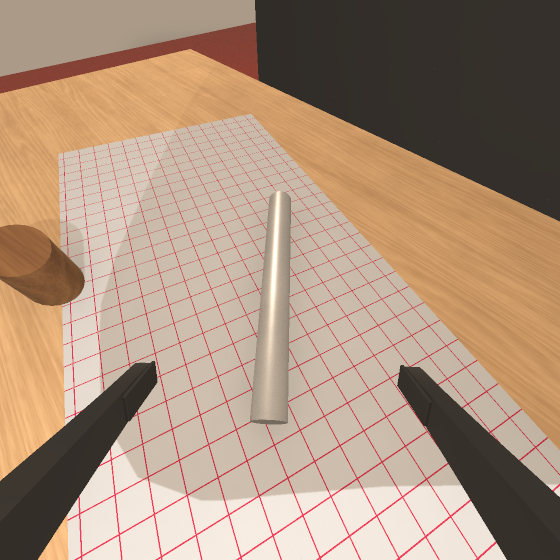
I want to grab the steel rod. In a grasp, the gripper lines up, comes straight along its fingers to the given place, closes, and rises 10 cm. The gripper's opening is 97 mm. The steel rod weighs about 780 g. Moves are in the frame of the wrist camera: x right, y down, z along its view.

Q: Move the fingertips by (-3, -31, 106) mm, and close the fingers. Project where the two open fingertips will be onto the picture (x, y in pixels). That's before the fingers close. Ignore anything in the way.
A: (214, 286) and (334, 288)

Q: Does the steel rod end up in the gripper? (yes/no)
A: no
